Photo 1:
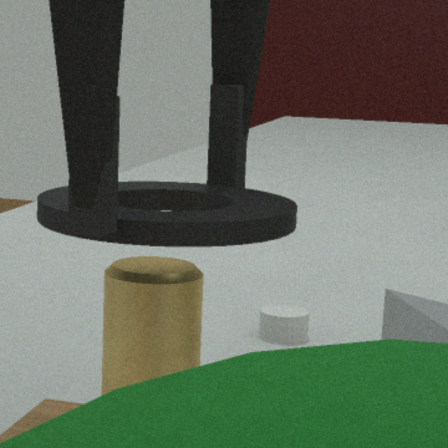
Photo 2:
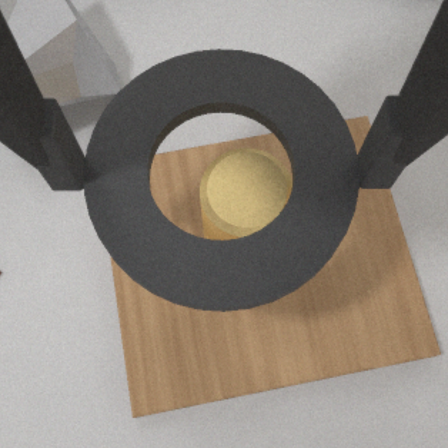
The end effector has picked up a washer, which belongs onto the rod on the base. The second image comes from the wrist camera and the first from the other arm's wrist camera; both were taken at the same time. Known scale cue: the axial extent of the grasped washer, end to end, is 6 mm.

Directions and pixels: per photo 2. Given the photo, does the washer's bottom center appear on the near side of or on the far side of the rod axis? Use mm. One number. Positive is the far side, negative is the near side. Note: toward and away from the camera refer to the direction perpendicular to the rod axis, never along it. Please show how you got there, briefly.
Photo 2: bottom at (221, 177), rod at (247, 188)
Photo 1: bottom at (166, 221), rod at (154, 265)
Let g be the gap along the axis, d the offset away from photo 2's camera, and s the offset to the right in photo 2
s ≈ -6.8 mm
In photo 2 it looks 2.3 mm out along the axis: 0.34 g + 0.94 d + 0.05 s = 2.3
In photo 1 it looks 11.2 mm out along the axis: 0.98 g - 0.11 d - 0.18 s = 11.2
Solving: g = 10.1 mm, d = -0.8 mm
So: -0.8

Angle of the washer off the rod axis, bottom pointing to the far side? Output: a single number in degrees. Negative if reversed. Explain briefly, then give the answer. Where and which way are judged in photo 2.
Bottom at (221, 177)
10 mm back along its center line: (221, 161)
If it were straight, that would be at (221, 161)
The difference has a component of 0.0 px to the near side
At about 3.96 px/mm, that's 0.0 / 3.96 = 0.0 mm
Its rear end leans asin(0.0 / 10) = 0° that way
So: 0

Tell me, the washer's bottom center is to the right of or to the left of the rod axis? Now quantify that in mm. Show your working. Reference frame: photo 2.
Bottom at (221, 177), rod at (247, 188)
Gap along the axis ≈ 10.1 mm
Pushed straight on, it lands at (221, 190)
Its miss has a component of 25.8 px left
Scale that way ≈ 3.8 px/mm
Offset = 25.8 / 3.8 = 6.8 mm
So: 6.8 mm left
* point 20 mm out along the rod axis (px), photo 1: (156, 186)
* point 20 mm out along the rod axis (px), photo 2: (250, 159)
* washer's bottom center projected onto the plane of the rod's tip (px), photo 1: (164, 260)
